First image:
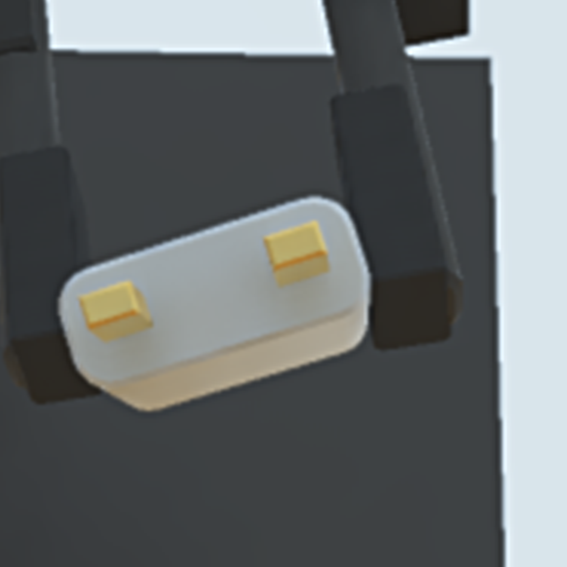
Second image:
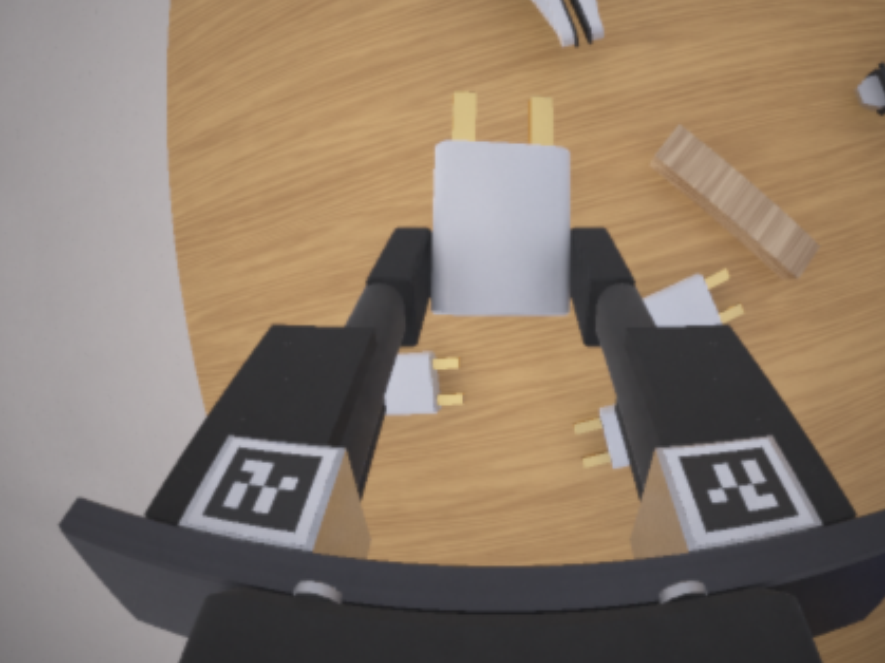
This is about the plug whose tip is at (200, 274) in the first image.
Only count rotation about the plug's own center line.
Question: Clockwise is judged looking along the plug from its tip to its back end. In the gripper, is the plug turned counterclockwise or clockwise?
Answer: counterclockwise
